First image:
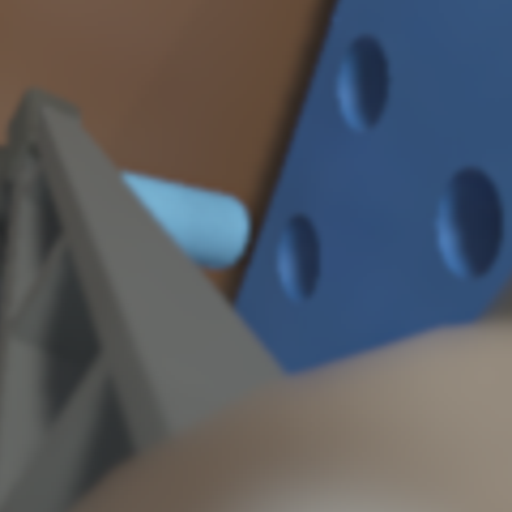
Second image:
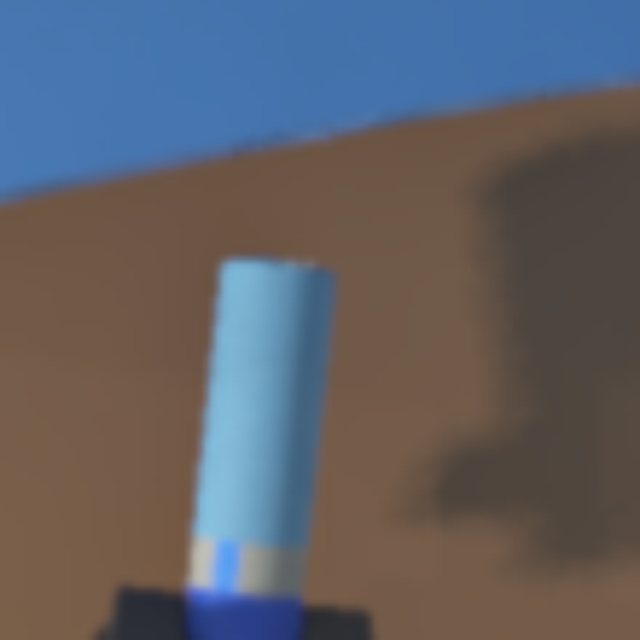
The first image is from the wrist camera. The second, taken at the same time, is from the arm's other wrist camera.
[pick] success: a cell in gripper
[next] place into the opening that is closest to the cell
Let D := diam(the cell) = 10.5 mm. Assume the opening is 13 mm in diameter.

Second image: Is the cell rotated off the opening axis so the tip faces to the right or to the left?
Right
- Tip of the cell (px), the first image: (223, 233)
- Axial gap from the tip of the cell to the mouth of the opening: 11 mm
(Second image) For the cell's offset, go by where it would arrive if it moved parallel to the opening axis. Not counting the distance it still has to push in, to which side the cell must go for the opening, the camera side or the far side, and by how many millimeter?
To the camera side, 4 mm.
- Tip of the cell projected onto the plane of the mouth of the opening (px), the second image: (256, 149)
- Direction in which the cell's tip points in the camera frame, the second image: [0.10, -0.99, -0.08]
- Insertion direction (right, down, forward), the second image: [-0.20, -0.95, -0.23]
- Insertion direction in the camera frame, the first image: [0.97, 0.03, 0.24]
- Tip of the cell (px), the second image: (280, 266)
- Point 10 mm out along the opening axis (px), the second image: (297, 253)
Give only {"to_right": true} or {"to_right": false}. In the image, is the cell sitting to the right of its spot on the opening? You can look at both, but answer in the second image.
{"to_right": false}
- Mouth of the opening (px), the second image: (275, 144)
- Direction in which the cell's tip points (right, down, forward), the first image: [0.84, 0.20, 0.51]
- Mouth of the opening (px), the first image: (299, 258)
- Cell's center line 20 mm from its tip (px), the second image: (257, 481)
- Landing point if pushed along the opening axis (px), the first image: (291, 232)
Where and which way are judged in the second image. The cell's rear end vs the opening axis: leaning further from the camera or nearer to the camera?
Nearer
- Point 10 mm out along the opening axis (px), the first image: (237, 259)
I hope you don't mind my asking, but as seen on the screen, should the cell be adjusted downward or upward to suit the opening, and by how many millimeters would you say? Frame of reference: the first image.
Downward, 4 mm
